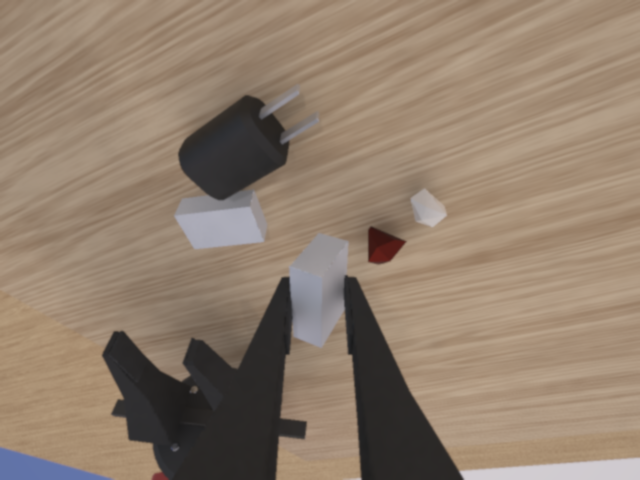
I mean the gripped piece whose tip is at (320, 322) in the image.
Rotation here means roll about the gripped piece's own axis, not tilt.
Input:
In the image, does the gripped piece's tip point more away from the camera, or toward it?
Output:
away
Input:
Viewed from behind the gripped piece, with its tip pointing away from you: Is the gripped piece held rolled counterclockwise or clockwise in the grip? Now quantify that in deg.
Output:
clockwise, 26°
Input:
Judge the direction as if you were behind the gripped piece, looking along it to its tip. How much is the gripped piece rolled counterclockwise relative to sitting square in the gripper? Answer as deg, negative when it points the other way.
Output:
-26
